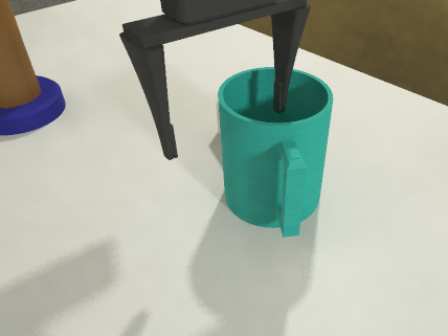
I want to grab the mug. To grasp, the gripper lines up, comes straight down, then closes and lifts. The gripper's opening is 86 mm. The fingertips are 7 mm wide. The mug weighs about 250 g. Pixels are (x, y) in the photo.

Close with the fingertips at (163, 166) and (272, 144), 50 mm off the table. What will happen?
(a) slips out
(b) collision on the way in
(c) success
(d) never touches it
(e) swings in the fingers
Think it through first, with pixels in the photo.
Way in: clear.
The fingers overlap it by 48 mm from their tips.
Width at the pads: 4 mm
Once gripped, the pads press on it head-on.
Weight: about 250 g
Center of mass: (275, 159), 39 mm horizontally from the middle of where it's gripped
The pads can hold that.
Answer: c
